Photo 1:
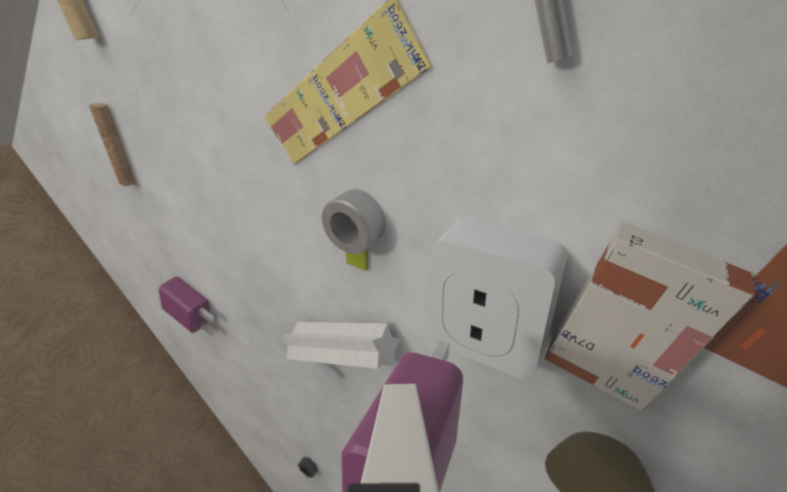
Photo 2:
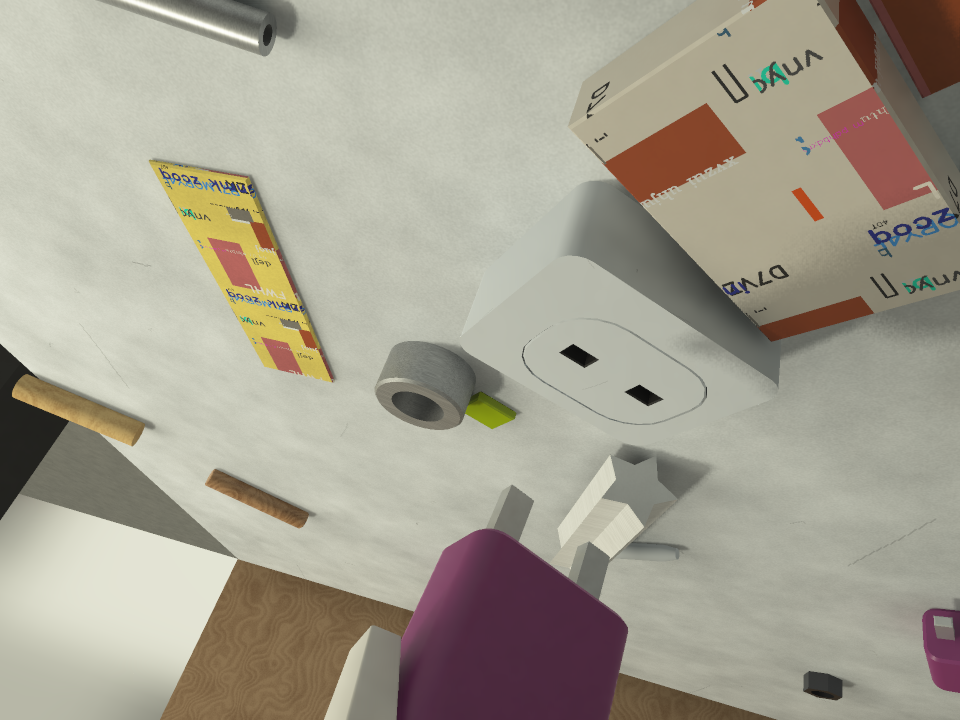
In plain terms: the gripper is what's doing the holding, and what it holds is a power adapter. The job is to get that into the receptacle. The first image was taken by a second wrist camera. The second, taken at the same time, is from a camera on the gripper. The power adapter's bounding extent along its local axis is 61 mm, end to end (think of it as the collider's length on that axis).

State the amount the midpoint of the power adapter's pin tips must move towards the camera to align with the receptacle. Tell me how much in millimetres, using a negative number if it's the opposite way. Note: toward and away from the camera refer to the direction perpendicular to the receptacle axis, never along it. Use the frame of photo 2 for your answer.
-6
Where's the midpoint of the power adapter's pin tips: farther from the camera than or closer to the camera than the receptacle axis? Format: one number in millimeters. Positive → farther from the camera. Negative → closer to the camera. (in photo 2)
-6
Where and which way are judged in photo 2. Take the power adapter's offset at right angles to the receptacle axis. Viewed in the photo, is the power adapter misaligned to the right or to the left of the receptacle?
Left
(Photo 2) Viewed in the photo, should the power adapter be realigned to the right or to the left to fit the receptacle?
Right
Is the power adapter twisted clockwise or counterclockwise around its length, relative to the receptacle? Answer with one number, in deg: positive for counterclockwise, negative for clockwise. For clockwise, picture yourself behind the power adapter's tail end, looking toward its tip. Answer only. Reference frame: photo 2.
1
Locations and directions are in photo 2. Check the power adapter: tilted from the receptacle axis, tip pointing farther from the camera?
Yes
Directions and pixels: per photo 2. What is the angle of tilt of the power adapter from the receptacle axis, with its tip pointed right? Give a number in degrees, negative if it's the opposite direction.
4
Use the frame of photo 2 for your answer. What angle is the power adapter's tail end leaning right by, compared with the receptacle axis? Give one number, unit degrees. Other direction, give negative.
-4
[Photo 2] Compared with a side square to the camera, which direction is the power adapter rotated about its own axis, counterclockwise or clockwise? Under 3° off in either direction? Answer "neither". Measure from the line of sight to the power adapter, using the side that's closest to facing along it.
Clockwise
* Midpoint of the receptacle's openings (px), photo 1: (477, 316)
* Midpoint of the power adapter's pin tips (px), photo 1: (442, 371)
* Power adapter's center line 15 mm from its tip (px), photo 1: (430, 396)
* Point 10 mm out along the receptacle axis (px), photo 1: (469, 328)
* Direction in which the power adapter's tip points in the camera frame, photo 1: [0.37, -0.33, 0.87]
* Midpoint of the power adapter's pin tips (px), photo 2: (556, 522)
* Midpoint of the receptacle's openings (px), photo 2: (611, 376)
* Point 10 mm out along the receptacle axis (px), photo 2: (604, 408)
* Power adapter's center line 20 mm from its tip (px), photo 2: (529, 601)
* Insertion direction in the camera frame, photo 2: [0.28, -0.81, 0.52]
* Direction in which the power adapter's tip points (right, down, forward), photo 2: [0.36, -0.64, 0.68]
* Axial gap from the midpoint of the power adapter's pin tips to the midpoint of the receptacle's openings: 45 mm
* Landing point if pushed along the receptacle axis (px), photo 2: (595, 360)
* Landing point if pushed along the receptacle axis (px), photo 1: (483, 305)
